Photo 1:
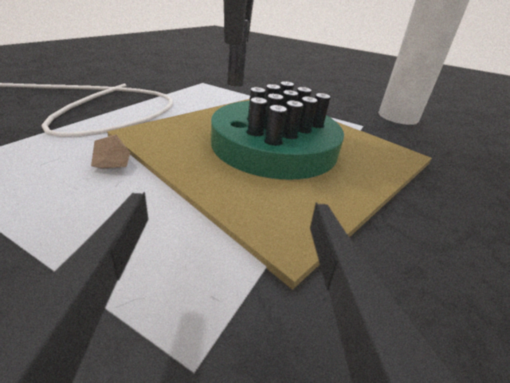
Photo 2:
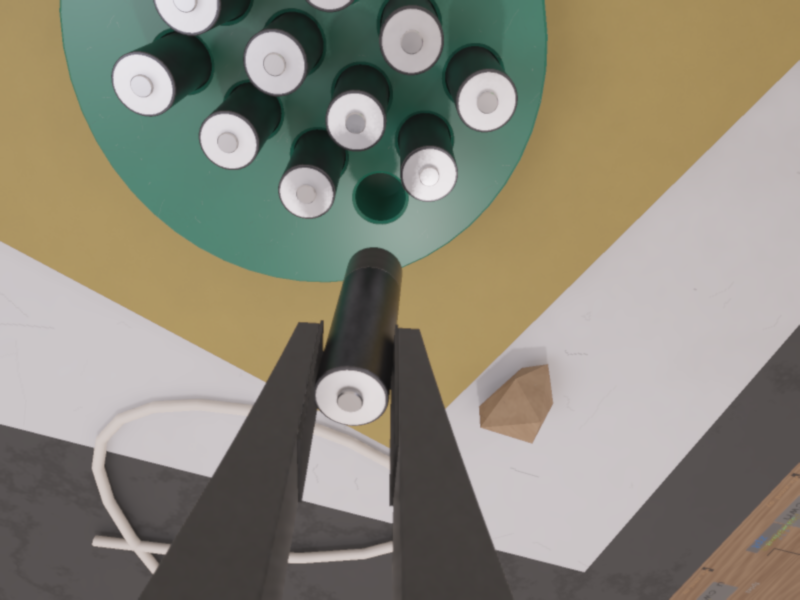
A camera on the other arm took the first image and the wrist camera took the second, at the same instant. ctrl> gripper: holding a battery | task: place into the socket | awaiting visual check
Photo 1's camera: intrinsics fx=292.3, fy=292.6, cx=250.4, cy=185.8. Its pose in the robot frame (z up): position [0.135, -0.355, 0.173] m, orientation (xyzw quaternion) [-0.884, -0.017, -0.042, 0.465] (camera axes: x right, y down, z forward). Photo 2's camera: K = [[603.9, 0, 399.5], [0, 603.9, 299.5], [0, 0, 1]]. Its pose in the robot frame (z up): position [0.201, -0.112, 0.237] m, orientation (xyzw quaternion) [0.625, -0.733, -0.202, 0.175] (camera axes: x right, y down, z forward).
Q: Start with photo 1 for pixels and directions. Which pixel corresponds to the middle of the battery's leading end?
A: [235, 84]
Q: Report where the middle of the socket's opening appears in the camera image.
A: [238, 124]
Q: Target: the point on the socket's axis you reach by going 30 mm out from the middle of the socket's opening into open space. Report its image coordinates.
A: [241, 92]
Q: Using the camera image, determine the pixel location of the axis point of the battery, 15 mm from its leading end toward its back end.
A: [236, 66]
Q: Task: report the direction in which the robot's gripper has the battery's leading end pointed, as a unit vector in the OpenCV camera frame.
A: [-0.10, 0.85, 0.51]
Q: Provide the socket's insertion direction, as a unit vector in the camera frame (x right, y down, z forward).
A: [-0.09, 0.82, 0.56]
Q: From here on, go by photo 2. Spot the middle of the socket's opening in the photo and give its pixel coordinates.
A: [380, 198]
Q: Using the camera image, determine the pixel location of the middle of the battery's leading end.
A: [374, 271]
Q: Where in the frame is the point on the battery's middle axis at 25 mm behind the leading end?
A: [364, 324]
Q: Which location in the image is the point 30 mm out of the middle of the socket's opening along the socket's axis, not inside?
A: [377, 241]
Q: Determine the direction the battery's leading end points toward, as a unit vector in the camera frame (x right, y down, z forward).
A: [0.05, -0.51, 0.86]
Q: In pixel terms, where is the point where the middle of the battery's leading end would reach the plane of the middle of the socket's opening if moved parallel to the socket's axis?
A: [378, 216]
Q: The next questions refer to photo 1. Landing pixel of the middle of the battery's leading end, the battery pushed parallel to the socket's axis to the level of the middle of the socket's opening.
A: [232, 122]
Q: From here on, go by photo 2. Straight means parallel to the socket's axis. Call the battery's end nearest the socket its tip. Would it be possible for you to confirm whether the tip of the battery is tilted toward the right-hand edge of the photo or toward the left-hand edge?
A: It is tilted toward the right-hand edge.
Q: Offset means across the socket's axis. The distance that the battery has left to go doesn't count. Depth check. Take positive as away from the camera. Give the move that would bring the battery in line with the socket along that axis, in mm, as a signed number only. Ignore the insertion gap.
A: -6.0
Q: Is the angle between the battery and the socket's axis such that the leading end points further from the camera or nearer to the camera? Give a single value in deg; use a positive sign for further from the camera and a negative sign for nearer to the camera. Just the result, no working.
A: 0
